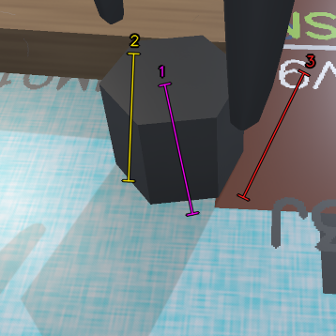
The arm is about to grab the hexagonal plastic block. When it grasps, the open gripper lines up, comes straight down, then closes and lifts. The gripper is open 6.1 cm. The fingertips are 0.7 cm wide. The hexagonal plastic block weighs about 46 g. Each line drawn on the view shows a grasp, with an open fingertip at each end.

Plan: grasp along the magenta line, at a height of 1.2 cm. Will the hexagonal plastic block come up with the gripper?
Yes.
